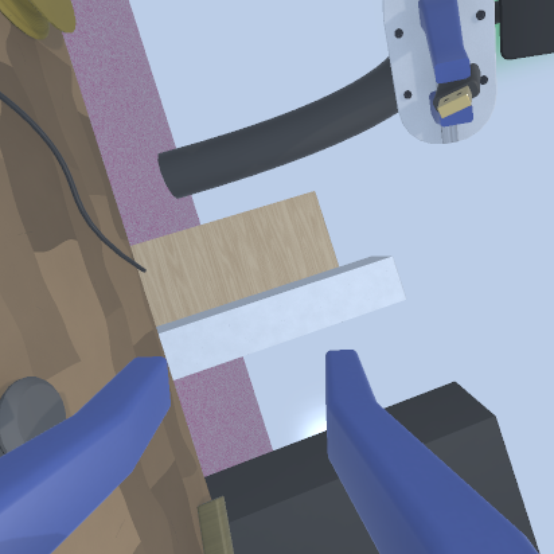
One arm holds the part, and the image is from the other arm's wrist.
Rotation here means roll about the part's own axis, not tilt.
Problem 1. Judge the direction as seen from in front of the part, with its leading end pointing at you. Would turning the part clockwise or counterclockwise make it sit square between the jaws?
clockwise
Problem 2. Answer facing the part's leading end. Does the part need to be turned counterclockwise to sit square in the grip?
no
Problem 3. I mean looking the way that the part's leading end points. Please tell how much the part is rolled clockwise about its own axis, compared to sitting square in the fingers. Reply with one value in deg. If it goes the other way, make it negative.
+18
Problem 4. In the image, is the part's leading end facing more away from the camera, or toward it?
toward
